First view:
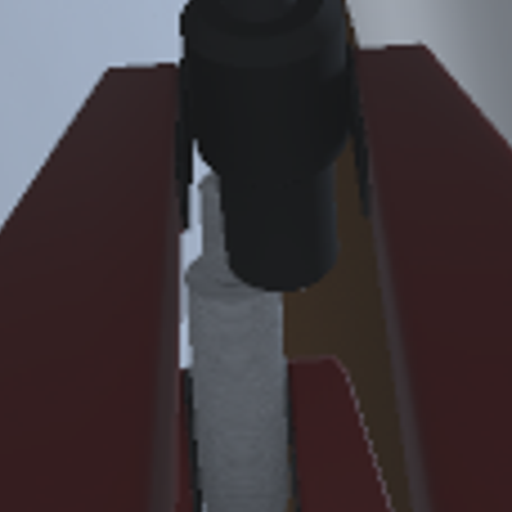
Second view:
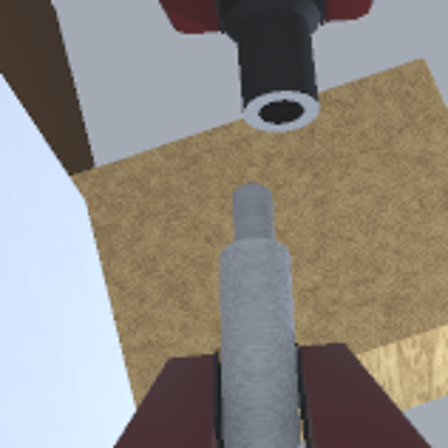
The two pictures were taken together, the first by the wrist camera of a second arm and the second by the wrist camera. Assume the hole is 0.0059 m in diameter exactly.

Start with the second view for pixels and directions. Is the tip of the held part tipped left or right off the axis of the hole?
right
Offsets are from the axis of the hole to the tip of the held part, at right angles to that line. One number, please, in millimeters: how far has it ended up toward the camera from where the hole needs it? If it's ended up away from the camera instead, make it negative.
-14 mm
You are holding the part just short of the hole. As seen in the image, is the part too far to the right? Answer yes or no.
No
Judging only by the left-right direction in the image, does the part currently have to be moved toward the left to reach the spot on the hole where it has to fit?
No
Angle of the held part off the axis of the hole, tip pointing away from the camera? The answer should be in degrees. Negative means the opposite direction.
11
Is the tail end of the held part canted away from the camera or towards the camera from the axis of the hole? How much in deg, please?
11° towards
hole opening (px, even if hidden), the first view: (282,251)
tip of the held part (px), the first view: (227,176)
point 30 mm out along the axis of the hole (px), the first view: (301,471)
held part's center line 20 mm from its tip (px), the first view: (236,348)
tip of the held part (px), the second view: (252,191)
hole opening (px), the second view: (281,112)
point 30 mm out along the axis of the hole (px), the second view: (304,337)
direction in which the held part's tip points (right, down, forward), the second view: [-0.06, -0.85, 0.52]
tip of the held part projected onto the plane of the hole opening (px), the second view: (250,167)
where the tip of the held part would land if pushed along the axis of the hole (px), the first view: (223,147)
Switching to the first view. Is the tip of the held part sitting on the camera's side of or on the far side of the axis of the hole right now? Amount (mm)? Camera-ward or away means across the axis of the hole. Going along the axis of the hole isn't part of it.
14 mm to the far side
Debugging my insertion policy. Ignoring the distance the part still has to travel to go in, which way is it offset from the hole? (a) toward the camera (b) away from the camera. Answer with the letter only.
b
